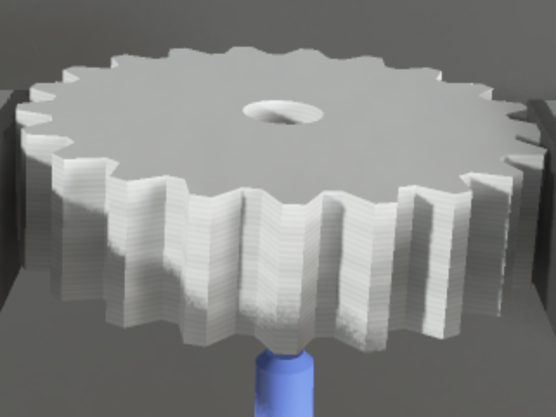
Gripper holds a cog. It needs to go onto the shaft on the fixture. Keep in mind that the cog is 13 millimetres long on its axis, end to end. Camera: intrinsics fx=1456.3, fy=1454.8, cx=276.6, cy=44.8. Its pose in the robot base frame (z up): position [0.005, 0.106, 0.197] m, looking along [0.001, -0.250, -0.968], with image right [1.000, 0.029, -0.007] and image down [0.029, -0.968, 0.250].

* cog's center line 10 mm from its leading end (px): [281, 142]
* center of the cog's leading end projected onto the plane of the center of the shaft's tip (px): [273, 358]
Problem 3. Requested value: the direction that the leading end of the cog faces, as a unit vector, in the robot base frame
[-0.02, -1.00, 0.01]
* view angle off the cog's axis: 68.3 deg
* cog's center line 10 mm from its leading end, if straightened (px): [277, 142]
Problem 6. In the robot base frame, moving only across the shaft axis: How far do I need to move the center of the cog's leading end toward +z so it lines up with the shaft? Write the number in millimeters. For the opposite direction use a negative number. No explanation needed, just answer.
-2
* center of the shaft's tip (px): [284, 351]
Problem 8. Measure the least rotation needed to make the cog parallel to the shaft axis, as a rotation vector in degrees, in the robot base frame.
[0, 0, 2]
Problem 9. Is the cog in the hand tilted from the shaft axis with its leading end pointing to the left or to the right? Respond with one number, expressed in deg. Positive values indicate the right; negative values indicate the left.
-2.0
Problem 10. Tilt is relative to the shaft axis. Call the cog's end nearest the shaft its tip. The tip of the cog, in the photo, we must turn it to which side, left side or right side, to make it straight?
right
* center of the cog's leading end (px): [276, 238]
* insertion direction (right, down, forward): [-0.02, 0.97, 0.25]
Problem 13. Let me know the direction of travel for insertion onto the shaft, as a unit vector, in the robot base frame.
[0.01, -1.00, 0.00]
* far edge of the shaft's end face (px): [284, 343]
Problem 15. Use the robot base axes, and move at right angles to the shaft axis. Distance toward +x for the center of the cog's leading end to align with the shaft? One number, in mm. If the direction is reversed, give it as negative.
+1
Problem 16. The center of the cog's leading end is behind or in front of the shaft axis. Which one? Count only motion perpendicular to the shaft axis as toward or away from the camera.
in front
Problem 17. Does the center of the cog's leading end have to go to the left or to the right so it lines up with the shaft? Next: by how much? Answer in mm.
1 mm right
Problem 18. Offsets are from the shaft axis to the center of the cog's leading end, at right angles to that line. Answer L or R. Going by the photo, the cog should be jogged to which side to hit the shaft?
R
